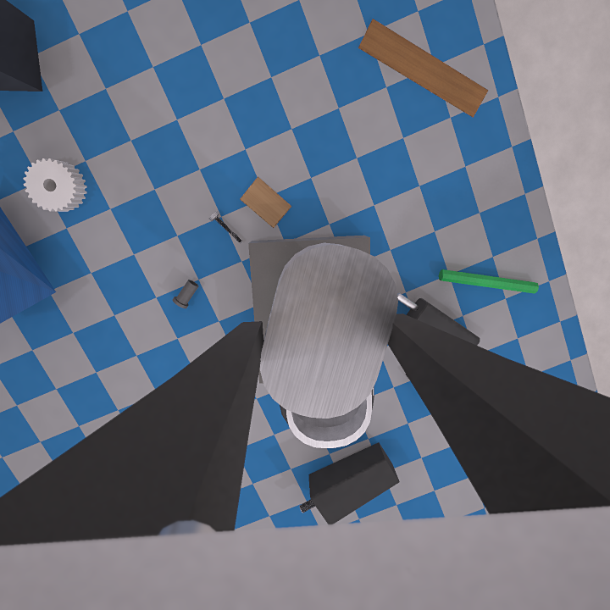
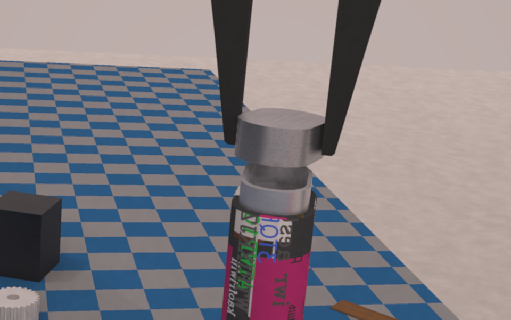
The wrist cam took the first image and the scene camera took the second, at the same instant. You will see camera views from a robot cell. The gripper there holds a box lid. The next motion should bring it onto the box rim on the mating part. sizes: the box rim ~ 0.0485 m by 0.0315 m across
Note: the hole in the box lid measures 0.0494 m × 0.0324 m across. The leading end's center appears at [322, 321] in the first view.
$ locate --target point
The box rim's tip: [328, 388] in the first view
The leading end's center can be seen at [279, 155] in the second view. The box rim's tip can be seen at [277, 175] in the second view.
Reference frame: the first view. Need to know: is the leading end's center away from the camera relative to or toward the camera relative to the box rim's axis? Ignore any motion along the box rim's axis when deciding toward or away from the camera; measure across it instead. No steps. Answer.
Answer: Toward

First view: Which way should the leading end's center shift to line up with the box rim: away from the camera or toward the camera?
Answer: Away

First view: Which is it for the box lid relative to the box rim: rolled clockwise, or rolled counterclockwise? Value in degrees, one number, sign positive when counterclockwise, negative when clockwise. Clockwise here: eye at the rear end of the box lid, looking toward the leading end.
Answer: -17

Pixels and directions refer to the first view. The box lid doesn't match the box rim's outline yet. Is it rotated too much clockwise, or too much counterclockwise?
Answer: It's rotated too much clockwise.

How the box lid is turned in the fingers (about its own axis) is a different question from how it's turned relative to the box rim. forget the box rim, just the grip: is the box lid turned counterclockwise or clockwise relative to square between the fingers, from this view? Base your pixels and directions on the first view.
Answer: clockwise

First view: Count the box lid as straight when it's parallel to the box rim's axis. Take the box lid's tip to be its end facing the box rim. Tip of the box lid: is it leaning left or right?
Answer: Left.

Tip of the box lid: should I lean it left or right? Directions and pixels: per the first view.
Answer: Right.

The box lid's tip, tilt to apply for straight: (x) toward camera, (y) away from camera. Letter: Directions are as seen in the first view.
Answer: x
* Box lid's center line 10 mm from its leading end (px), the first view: [325, 328]
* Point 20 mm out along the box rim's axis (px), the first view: [334, 415]
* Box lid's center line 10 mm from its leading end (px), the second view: [282, 134]
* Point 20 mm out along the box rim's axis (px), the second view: [281, 133]
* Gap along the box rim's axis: 2.5 mm
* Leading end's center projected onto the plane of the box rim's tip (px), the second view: [279, 160]
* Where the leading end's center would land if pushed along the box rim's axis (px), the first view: [322, 319]
